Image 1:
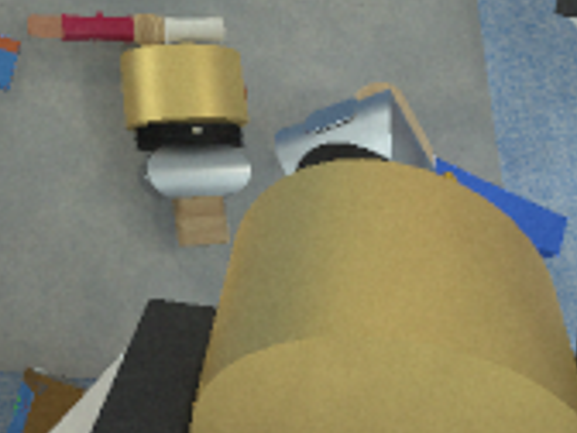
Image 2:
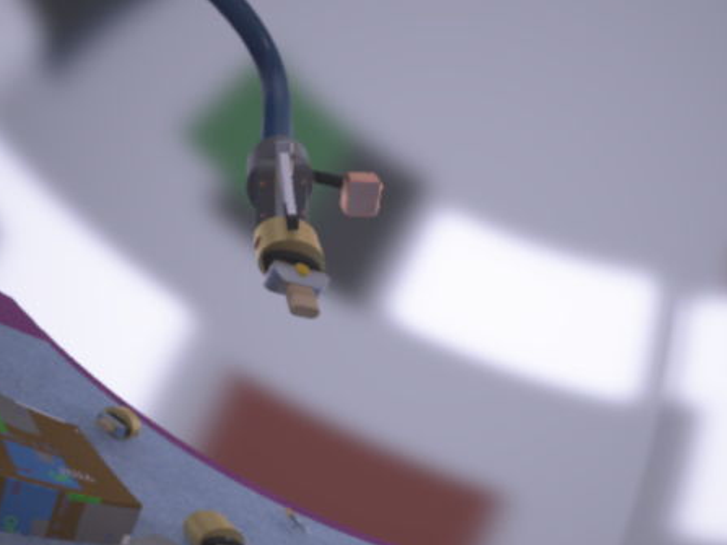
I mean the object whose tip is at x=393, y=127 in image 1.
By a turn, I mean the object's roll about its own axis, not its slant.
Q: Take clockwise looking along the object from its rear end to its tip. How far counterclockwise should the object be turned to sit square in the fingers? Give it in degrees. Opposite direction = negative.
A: -26

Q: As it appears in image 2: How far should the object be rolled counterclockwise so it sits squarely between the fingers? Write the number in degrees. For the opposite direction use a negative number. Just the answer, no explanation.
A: 26

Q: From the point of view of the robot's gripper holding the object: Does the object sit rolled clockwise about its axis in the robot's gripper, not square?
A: no
